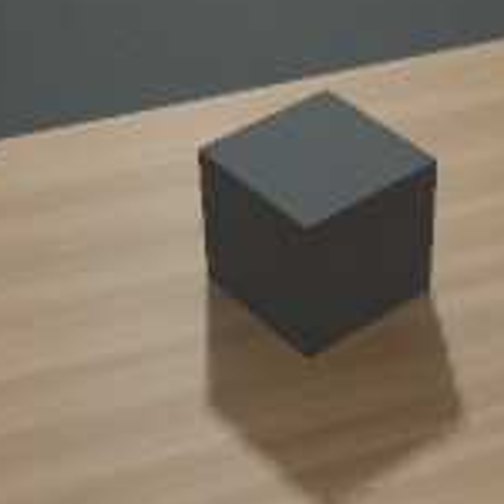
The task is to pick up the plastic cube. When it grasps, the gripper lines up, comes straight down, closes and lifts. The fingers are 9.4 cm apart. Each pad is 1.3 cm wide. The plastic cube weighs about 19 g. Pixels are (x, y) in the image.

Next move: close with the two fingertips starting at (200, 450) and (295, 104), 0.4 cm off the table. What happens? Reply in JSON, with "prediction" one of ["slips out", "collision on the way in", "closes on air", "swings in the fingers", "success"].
{"prediction": "slips out"}
